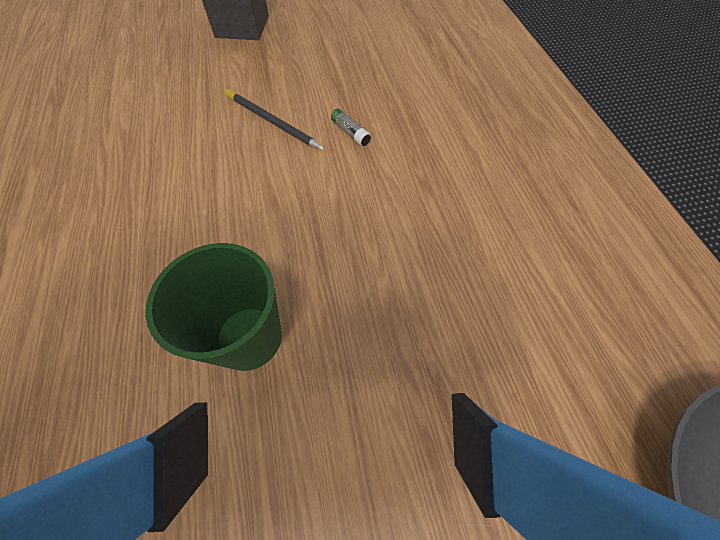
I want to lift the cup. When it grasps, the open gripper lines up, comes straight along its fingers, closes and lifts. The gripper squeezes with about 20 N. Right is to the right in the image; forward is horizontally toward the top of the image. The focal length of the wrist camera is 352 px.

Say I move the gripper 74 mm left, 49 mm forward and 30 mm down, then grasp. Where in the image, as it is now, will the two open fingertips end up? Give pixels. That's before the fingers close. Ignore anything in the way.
(105, 335) and (284, 329)

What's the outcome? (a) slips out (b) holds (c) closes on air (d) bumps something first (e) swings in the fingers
c

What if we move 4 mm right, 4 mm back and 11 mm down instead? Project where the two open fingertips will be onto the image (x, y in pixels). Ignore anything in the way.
(226, 451) and (456, 442)

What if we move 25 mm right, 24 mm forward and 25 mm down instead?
(292, 383) and (487, 376)

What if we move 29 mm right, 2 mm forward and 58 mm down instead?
(306, 440) and (480, 434)

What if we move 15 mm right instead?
(248, 438) and (491, 429)
